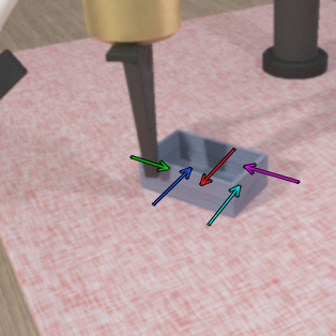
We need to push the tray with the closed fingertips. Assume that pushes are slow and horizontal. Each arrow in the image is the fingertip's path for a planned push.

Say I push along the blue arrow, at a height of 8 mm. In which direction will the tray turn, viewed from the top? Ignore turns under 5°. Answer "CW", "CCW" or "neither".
CW
